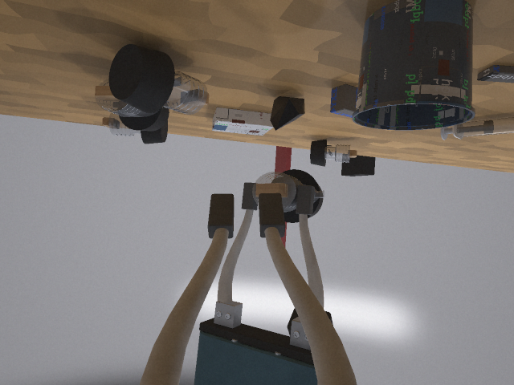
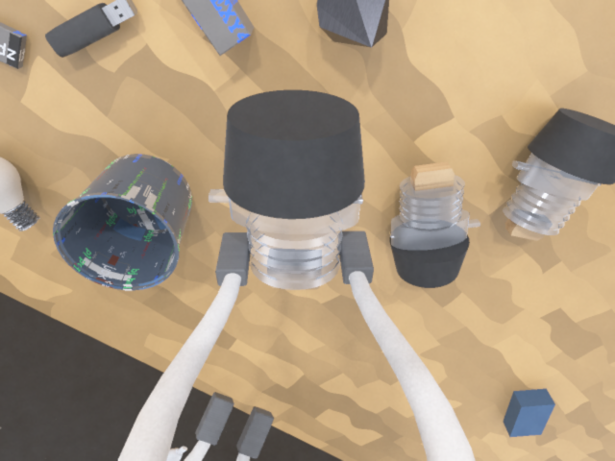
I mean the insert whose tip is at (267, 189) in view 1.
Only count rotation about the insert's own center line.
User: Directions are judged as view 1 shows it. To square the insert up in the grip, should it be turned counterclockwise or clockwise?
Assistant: Clockwise
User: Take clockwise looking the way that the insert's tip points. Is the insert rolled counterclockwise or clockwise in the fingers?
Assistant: Clockwise
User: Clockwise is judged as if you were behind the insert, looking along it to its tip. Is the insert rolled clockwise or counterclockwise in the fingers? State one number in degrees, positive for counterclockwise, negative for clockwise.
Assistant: -4
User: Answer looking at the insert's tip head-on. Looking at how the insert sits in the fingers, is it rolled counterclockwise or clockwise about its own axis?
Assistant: Counterclockwise
